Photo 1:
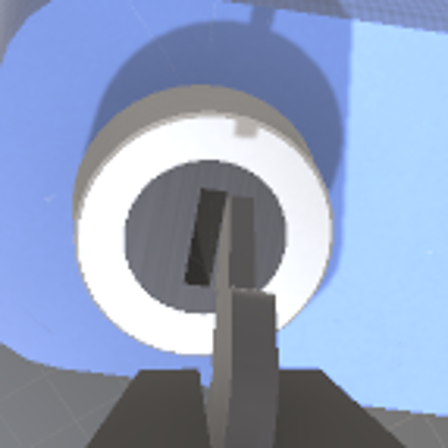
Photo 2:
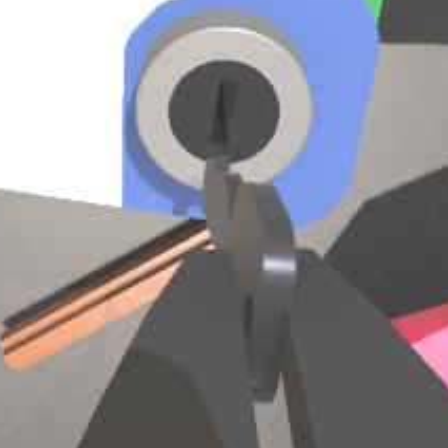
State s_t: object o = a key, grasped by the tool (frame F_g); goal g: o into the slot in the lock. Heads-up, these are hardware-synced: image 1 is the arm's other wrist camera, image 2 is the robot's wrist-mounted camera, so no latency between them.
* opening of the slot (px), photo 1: [205, 237]
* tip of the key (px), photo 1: [233, 227]
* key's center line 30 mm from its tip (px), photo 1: [232, 429]
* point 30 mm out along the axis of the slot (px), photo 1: [245, 400]
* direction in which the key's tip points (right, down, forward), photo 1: [0.04, -0.29, 0.96]
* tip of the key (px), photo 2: [212, 168]
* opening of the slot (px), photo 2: [224, 112]
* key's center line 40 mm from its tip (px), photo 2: [267, 327]
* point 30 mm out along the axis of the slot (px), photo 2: [230, 223]
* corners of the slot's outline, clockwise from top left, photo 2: [221, 78], [239, 81], [226, 145], [209, 143]
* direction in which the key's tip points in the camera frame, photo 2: [-0.12, -0.18, 0.98]
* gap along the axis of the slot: 8.0 mm
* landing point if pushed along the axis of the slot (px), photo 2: [211, 142]
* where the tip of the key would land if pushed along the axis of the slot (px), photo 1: [223, 192]
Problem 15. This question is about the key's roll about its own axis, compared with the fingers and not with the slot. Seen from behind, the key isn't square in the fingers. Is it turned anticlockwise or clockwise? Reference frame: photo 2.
clockwise
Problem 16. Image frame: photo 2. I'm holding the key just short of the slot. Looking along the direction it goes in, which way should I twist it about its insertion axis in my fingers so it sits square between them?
Counterclockwise
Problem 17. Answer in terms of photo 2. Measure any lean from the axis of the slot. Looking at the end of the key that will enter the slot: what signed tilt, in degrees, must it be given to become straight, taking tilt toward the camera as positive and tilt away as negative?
4°
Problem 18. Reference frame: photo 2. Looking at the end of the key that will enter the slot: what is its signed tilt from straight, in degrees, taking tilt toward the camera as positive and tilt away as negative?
-4°
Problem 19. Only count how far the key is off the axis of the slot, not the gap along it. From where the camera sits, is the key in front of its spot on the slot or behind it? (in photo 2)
behind
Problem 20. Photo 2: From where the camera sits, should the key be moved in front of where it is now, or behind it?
in front
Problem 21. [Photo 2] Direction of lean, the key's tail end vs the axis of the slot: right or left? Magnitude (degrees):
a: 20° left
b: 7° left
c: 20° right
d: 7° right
d
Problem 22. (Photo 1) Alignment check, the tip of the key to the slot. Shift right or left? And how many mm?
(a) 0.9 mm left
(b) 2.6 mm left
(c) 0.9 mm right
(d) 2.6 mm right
b
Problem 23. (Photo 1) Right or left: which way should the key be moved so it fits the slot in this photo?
left
